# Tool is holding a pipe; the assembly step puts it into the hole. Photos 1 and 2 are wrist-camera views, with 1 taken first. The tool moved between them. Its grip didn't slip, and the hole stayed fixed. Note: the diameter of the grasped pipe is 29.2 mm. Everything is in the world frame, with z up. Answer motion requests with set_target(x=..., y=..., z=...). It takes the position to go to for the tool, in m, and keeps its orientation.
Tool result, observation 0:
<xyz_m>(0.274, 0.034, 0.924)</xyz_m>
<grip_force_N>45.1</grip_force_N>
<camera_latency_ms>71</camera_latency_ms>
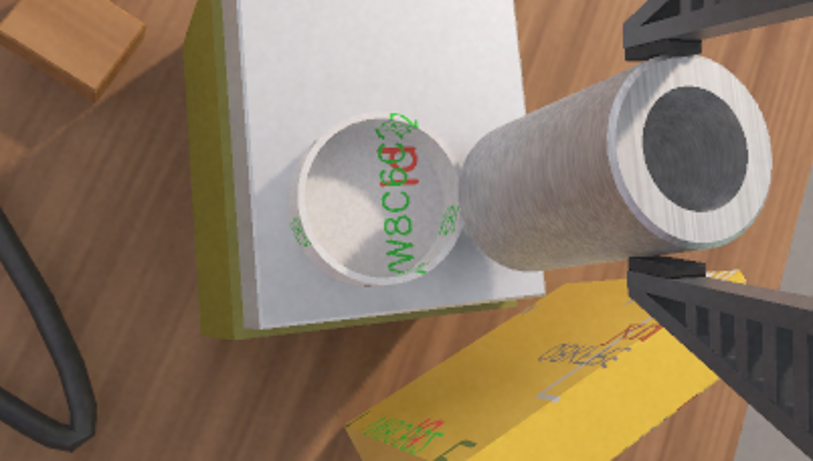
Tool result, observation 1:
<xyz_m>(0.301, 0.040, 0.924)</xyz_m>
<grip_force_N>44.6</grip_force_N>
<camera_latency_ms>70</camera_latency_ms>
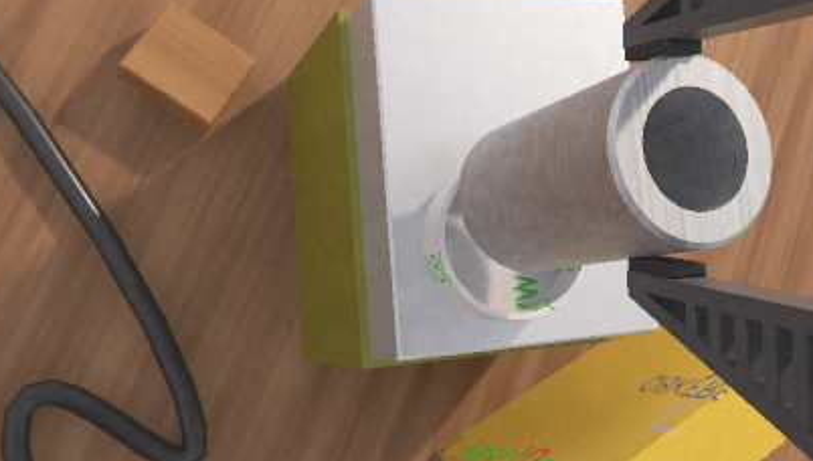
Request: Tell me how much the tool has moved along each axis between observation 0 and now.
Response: (0.027, 0.006, 0.000)
